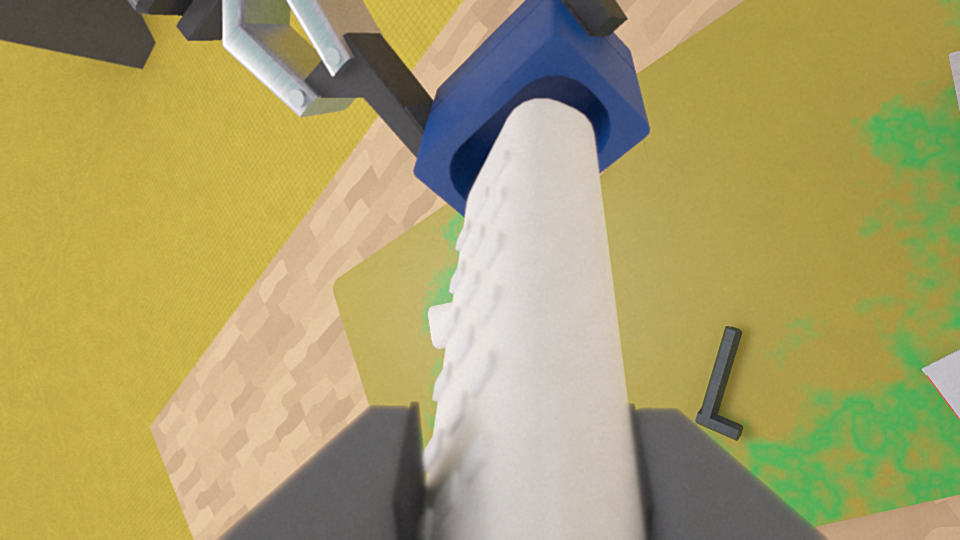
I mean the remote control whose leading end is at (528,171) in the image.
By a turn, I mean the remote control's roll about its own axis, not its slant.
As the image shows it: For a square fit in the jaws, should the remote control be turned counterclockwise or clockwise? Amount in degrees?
counterclockwise, 26 deg
